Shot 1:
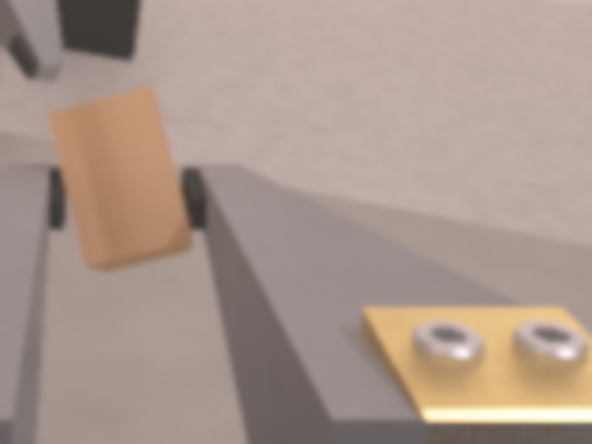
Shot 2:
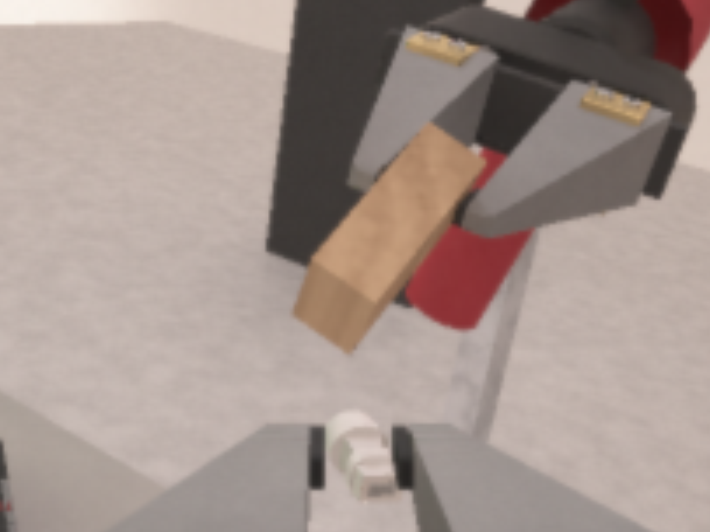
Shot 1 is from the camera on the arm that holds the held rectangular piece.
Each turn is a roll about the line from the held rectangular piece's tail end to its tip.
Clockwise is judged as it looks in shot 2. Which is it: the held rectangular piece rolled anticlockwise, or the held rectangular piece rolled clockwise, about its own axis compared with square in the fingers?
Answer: Clockwise

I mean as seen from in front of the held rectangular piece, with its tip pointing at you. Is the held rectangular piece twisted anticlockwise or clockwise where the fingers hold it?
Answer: Clockwise

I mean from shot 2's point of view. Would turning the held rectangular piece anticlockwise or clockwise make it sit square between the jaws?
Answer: Anticlockwise

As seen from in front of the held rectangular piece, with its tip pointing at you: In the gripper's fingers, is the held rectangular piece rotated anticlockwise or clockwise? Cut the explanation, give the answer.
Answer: Clockwise
